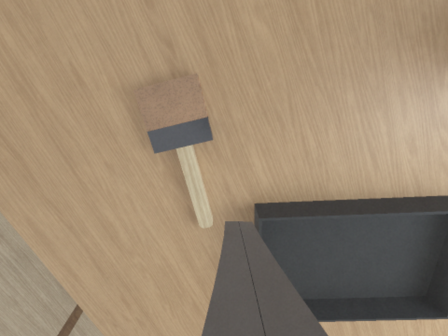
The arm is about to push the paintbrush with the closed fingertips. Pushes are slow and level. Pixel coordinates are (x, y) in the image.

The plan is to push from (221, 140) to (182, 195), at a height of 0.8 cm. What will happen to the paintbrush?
It slides, and turns clockwise by about 20° (seen from above).
